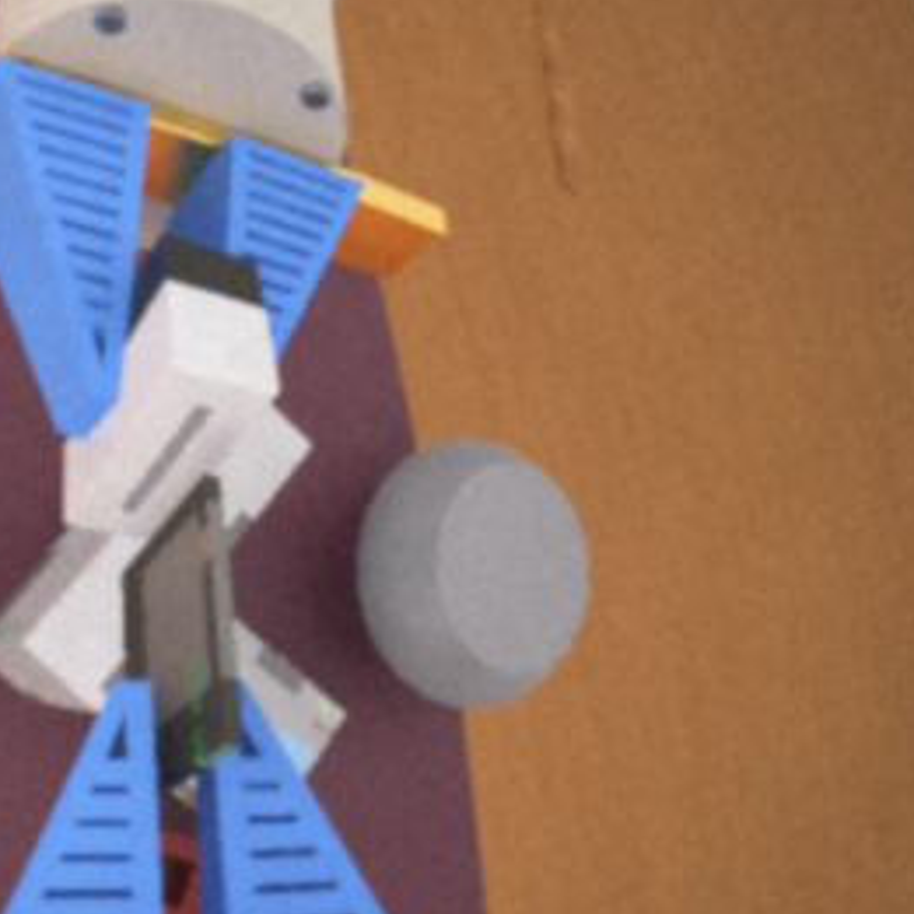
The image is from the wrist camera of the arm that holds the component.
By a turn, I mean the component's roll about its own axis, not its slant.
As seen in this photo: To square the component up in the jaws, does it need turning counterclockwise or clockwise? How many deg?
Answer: counterclockwise, 20°
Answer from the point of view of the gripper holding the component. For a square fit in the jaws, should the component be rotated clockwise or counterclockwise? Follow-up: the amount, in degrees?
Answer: counterclockwise, 20°
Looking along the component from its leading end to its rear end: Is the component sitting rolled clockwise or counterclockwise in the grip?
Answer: counterclockwise
